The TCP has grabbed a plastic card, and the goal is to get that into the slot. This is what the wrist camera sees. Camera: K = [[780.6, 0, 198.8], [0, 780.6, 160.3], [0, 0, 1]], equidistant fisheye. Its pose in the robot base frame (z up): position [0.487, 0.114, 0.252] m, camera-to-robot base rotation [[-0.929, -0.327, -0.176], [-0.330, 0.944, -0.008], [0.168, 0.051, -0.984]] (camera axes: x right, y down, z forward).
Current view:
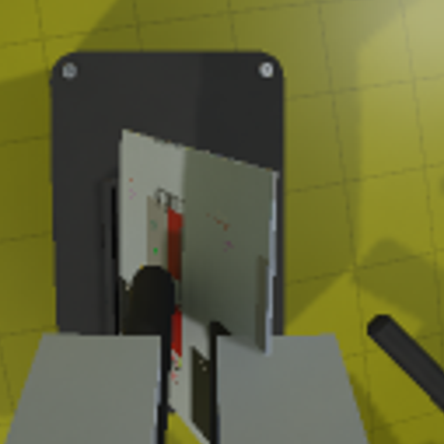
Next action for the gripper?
Tilt the plastic card's back end 10° left and 3° up in the image, pivoting on its tip. Shift the plastic card 0.5 mm left and 16.1 mm down in the image. Then push it straight in.
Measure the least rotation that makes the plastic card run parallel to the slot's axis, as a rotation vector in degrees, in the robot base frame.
[0, 11, 0]
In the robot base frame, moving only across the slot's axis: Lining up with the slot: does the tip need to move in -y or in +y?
+y
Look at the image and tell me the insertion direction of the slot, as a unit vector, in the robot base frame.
[0.00, 0.00, -1.00]
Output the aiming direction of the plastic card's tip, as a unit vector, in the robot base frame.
[0.18, 0.00, -0.98]
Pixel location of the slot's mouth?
(115, 284)
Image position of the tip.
(122, 238)
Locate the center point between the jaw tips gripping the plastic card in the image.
(191, 289)
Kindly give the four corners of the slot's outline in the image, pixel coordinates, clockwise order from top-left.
(111, 190), (115, 190), (121, 373), (116, 374)
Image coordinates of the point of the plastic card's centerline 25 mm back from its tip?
(150, 261)
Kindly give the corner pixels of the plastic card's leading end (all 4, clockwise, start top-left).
(121, 135), (124, 135), (124, 336), (120, 336)
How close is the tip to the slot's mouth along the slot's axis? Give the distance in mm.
Hard to tell from nearly end-on: probably 5 to 28 mm. A look from the side would help.
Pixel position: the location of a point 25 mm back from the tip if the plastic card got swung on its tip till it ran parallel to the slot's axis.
(130, 255)
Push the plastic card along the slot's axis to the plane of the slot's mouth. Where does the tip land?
(117, 227)
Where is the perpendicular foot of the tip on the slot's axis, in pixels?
(121, 301)
